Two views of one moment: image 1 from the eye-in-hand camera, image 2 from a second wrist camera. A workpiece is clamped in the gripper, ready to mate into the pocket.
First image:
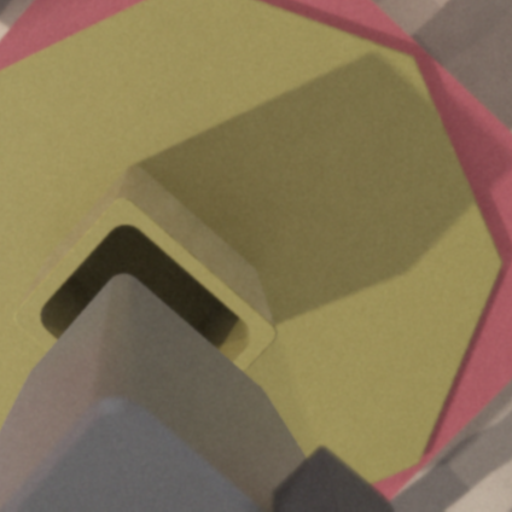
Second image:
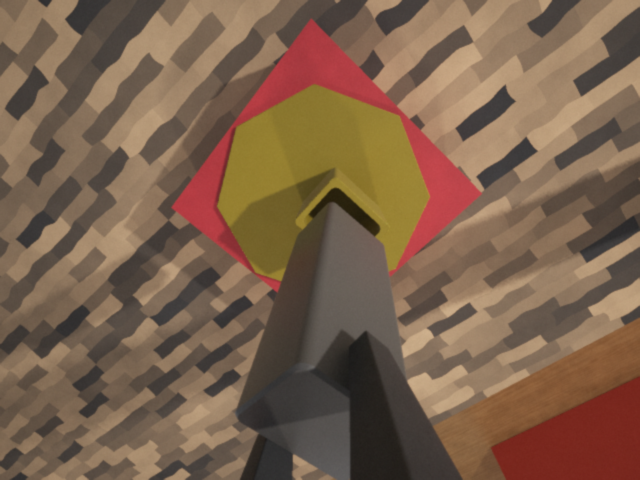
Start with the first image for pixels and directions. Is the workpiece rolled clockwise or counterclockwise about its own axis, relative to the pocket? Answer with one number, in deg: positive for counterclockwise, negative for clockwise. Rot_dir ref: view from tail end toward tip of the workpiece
1
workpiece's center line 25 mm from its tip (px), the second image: [337, 271]
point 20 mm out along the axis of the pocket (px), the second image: [342, 236]
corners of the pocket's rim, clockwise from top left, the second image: [335, 184], [383, 228], [348, 262], [301, 221]

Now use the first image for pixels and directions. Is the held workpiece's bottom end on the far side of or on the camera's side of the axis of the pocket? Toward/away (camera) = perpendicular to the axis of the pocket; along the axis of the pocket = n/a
far side

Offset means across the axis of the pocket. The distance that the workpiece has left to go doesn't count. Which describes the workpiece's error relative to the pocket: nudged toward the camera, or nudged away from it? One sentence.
It's nudged away from the camera.

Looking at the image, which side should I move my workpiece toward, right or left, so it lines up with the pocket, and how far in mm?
Left, 1.5 mm
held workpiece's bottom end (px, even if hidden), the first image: [147, 390]
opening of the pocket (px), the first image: [145, 326]
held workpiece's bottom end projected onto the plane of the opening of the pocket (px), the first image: [152, 331]
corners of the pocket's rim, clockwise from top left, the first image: [124, 215], [259, 334], [166, 432], [31, 317]

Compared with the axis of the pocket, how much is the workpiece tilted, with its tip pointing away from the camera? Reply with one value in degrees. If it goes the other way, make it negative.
9

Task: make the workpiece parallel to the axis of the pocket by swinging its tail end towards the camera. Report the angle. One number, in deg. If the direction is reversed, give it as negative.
-9
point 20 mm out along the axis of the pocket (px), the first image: [142, 359]
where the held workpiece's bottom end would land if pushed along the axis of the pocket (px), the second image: [339, 223]
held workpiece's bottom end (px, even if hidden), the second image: [340, 242]
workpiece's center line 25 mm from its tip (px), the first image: [151, 431]
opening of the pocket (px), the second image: [342, 225]

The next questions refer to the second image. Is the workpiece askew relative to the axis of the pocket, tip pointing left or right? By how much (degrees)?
3° right

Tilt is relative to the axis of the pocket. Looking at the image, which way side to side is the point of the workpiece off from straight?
Right
